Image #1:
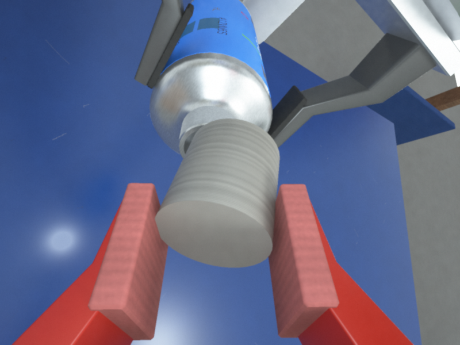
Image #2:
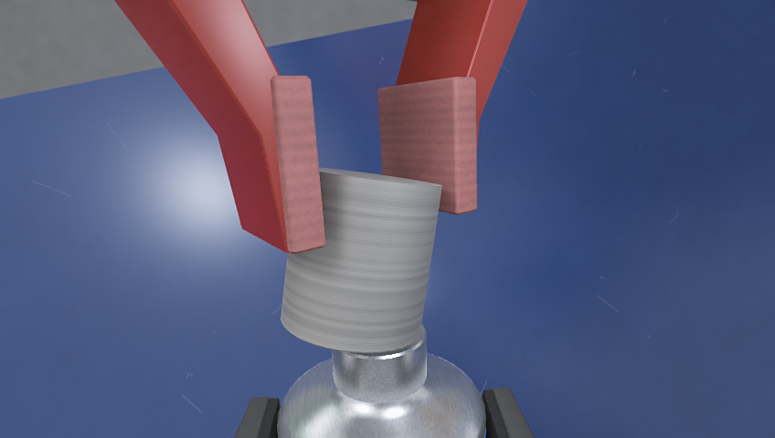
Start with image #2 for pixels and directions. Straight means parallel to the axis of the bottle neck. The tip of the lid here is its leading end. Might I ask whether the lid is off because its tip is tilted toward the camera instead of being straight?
Yes
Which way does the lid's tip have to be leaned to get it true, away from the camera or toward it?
Away
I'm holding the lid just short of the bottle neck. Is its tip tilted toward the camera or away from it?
Toward the camera.
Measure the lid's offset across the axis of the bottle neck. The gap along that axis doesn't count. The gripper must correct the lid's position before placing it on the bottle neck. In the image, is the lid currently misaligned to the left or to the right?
To the left
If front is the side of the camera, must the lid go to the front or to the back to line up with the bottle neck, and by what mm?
To the back, 6.1 mm.
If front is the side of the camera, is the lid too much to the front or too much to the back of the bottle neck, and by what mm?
Too much to the front, 6.1 mm.
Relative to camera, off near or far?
Near
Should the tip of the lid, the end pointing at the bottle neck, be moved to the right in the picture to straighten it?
Yes
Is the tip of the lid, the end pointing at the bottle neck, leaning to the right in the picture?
No
